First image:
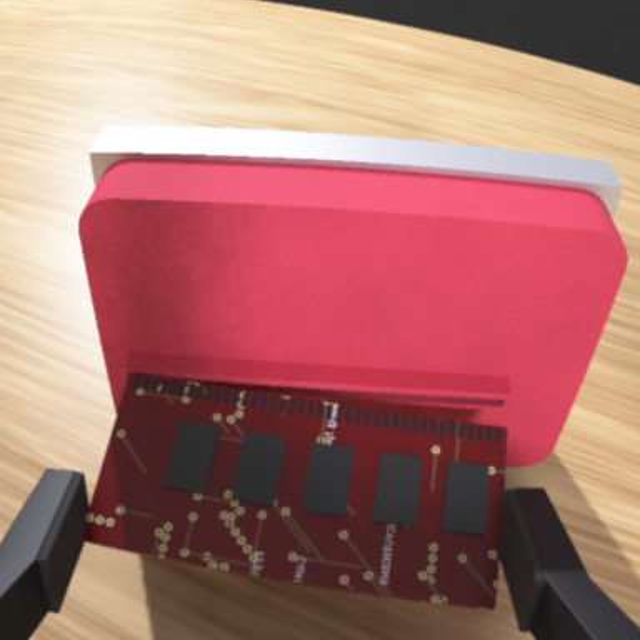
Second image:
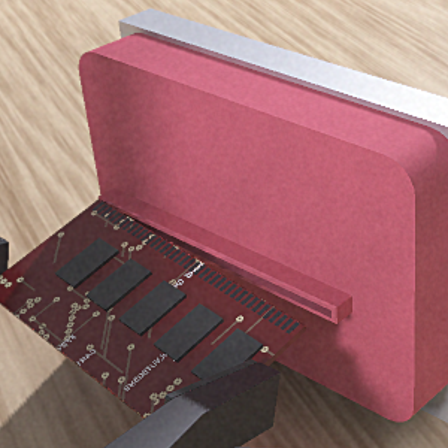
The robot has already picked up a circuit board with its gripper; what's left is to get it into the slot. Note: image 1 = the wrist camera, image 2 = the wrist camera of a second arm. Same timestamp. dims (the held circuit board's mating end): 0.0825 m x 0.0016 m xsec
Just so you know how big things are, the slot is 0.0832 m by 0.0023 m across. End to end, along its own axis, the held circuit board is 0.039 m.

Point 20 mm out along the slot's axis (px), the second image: [147, 291]
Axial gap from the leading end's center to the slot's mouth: 4.3 mm
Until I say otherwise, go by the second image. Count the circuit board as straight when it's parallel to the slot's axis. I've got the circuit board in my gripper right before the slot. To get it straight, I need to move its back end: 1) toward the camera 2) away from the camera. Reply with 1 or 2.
1
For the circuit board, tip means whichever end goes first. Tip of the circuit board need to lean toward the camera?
No
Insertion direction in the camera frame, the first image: [0.07, -0.68, 0.73]
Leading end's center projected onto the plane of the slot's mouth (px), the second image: [206, 250]
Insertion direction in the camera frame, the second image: [0.62, -0.43, 0.65]
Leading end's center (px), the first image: [315, 402]
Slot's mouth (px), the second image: [206, 255]
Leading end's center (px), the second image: [193, 258]
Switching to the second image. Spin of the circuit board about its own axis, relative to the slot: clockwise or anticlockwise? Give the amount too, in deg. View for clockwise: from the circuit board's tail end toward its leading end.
0°
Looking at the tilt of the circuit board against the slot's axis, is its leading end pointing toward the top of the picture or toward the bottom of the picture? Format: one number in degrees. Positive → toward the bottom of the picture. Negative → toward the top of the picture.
-9
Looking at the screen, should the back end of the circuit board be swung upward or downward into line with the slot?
upward
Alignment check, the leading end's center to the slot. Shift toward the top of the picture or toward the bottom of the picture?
Down
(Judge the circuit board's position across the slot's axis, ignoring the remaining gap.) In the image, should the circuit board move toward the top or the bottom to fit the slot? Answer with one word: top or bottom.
bottom
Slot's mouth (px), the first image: [316, 392]
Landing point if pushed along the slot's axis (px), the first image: [316, 387]
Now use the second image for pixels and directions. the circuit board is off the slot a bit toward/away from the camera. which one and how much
toward, 0.9 mm
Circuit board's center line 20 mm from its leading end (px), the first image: [300, 489]
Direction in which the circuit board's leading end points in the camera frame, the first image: [0.17, -0.84, 0.51]
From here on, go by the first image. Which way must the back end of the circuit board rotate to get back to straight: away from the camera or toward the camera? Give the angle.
Toward the camera, 16°
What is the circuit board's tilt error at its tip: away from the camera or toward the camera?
The tip is off by 16° toward the camera.
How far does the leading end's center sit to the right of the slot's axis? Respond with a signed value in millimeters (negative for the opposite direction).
0.0
